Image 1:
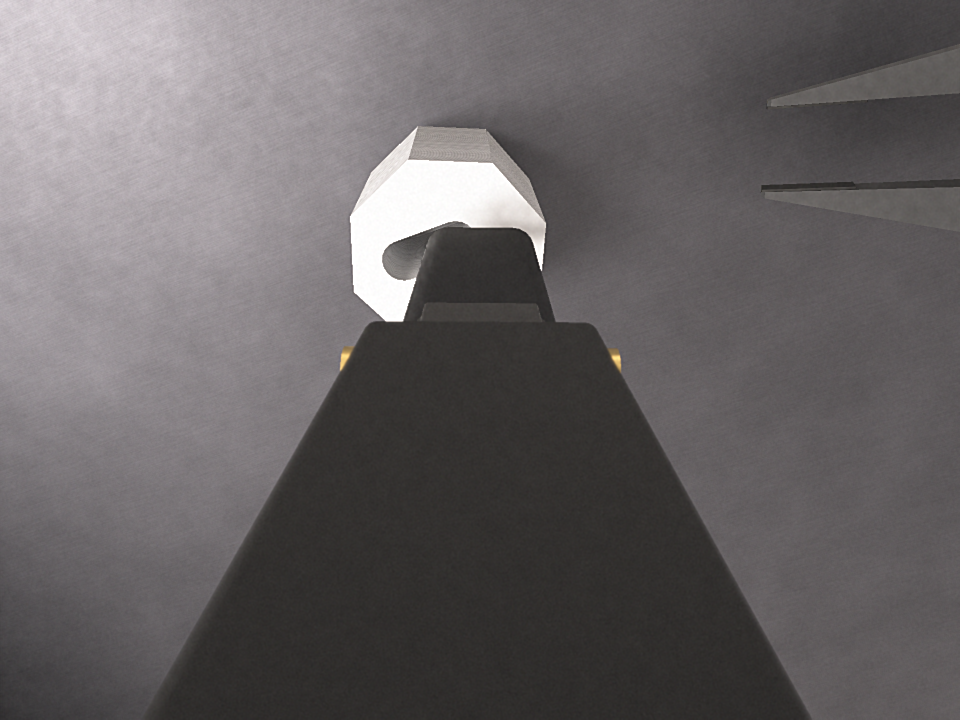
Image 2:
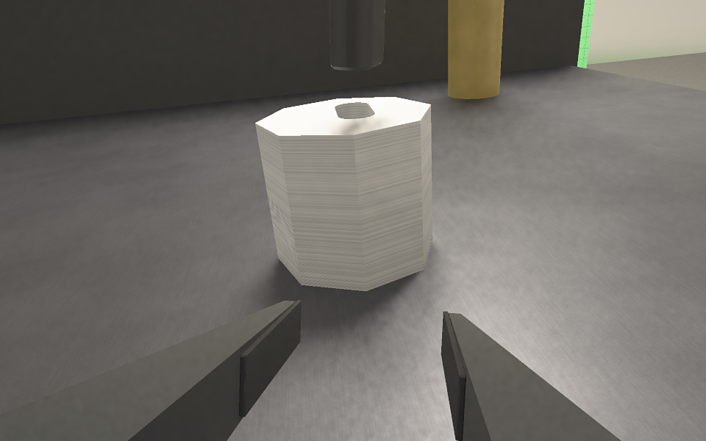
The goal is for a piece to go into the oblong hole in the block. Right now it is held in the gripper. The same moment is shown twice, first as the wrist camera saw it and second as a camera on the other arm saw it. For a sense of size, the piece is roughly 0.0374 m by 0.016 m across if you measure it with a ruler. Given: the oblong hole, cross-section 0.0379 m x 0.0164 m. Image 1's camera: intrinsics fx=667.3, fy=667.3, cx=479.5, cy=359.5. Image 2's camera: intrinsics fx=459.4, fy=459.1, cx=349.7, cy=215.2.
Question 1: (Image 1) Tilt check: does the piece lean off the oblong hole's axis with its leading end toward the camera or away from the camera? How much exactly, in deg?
away, 5 degrees
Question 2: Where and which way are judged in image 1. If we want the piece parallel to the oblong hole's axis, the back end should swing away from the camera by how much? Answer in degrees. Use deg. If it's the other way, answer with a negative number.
5
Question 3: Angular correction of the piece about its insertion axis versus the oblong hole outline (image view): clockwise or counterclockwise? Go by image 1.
counterclockwise
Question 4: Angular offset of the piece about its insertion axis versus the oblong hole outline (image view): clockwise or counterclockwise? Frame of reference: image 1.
clockwise
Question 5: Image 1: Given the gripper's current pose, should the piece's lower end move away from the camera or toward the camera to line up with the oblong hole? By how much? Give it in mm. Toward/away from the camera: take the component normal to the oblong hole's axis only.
away, 8.8 mm
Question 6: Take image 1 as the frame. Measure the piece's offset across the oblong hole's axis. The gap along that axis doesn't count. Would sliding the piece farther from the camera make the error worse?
No
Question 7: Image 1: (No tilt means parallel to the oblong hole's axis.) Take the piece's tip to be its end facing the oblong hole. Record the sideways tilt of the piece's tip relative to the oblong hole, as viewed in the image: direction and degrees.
Right, 2°
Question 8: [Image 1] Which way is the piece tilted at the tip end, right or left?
Right
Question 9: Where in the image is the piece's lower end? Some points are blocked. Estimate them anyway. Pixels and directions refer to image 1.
(480, 249)
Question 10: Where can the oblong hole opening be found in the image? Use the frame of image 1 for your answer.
(429, 251)
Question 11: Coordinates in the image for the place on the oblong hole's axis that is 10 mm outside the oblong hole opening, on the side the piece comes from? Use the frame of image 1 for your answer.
(428, 260)
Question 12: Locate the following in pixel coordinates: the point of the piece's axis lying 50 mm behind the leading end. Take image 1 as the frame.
(479, 294)
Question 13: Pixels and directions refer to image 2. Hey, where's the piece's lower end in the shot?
(358, 65)
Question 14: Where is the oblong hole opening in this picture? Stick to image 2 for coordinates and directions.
(353, 110)
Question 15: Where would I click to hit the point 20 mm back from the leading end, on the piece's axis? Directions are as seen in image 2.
(359, 10)
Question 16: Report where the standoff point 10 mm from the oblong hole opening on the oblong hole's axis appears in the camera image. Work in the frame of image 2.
(352, 87)
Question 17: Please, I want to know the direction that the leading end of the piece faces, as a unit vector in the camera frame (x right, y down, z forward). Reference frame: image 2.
[-0.01, 0.92, 0.40]
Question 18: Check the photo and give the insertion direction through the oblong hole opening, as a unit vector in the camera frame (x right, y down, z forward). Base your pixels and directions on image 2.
[0.08, 0.91, 0.41]
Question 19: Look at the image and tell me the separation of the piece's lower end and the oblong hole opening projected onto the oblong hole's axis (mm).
21.3 mm
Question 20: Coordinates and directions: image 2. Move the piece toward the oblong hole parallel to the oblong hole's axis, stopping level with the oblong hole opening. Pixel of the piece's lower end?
(362, 119)
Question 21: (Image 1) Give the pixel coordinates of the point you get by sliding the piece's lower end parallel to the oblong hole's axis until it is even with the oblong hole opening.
(478, 230)
